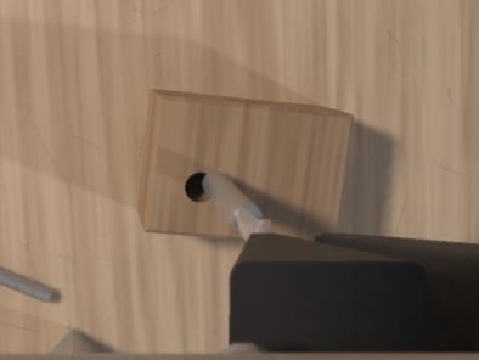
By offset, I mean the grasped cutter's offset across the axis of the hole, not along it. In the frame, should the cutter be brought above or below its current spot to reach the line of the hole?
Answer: Below

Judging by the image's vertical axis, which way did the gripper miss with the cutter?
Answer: Up

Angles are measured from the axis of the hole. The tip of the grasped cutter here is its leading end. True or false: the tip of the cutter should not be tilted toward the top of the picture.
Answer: True

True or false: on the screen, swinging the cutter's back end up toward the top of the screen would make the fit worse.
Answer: False

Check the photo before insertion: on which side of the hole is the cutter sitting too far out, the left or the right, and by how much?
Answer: The right, 3.5 mm
